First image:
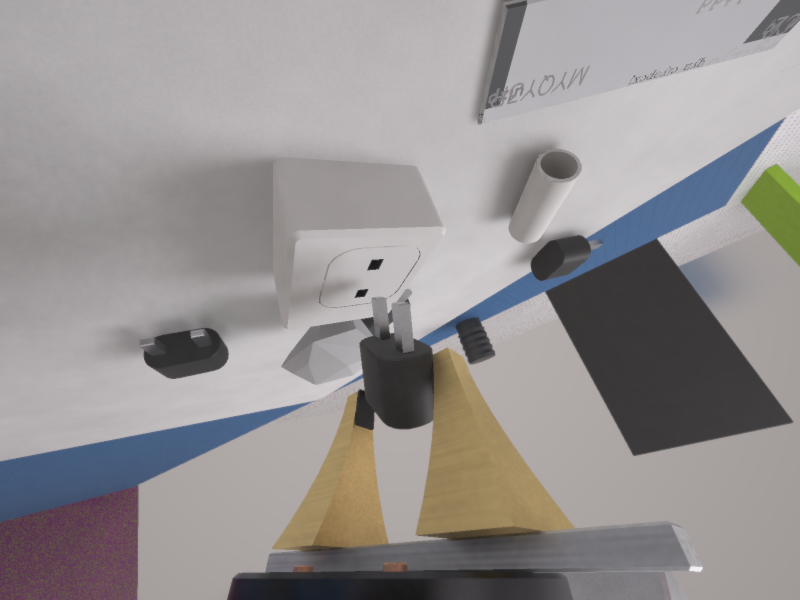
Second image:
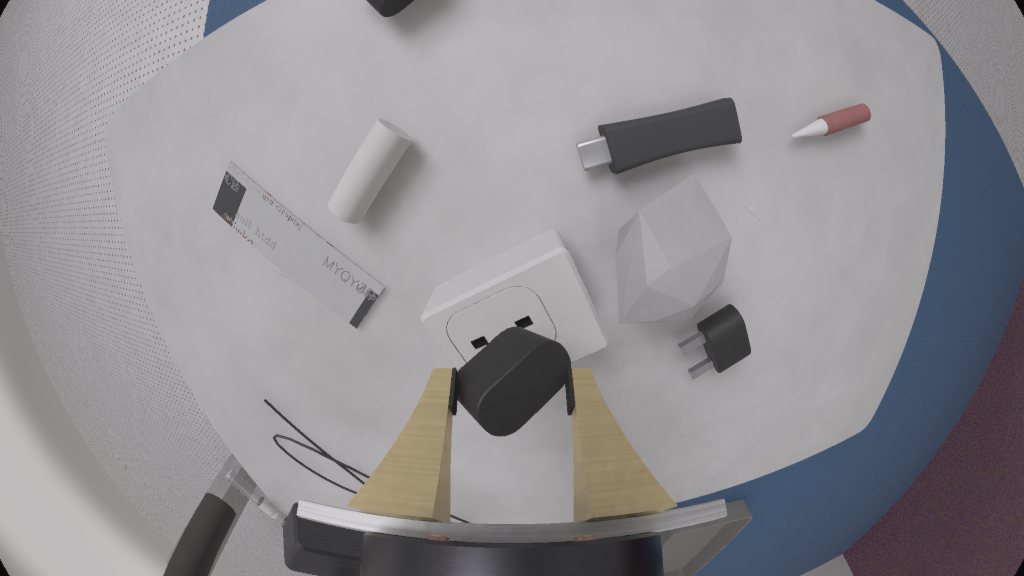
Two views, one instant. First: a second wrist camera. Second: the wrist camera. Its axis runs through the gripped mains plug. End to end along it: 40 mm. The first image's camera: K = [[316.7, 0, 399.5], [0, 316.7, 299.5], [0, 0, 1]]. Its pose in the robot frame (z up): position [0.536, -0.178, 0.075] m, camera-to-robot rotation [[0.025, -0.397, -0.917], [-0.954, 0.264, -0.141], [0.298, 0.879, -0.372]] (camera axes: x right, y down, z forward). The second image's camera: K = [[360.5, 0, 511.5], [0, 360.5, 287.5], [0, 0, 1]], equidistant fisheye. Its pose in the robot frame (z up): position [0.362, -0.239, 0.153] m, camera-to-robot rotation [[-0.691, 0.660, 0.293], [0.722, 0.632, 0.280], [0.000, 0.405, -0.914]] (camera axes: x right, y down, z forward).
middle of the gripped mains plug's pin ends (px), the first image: (388, 299)
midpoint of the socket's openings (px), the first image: (367, 280)
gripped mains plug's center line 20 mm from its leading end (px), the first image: (394, 353)
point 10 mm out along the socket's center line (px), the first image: (374, 302)
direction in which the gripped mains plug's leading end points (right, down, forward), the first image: [-0.10, -0.99, -0.13]
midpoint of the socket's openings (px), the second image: (501, 333)
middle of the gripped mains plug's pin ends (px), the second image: (478, 356)
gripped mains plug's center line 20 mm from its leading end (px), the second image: (500, 371)
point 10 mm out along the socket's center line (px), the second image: (500, 345)
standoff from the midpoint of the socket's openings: 14 mm
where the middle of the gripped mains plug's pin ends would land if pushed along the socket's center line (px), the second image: (481, 338)
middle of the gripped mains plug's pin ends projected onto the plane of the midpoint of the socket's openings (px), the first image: (377, 267)
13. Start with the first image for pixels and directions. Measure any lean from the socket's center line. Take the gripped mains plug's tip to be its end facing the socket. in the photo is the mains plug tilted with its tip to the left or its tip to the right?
right
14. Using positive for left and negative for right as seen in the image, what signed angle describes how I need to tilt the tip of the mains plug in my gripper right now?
11°
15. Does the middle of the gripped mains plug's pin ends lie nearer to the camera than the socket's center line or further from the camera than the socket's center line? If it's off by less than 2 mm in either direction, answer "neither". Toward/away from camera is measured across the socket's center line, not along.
nearer
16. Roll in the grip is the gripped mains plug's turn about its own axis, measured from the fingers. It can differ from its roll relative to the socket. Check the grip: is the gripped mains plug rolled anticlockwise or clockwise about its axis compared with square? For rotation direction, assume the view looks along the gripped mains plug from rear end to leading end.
anticlockwise
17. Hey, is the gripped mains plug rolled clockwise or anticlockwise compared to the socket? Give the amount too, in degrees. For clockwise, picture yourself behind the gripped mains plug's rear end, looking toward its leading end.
4 degrees anticlockwise
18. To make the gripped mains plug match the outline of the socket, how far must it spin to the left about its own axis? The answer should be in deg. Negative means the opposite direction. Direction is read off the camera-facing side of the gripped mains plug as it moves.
-4
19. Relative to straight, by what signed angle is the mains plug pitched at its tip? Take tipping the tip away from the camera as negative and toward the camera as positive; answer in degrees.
+30°
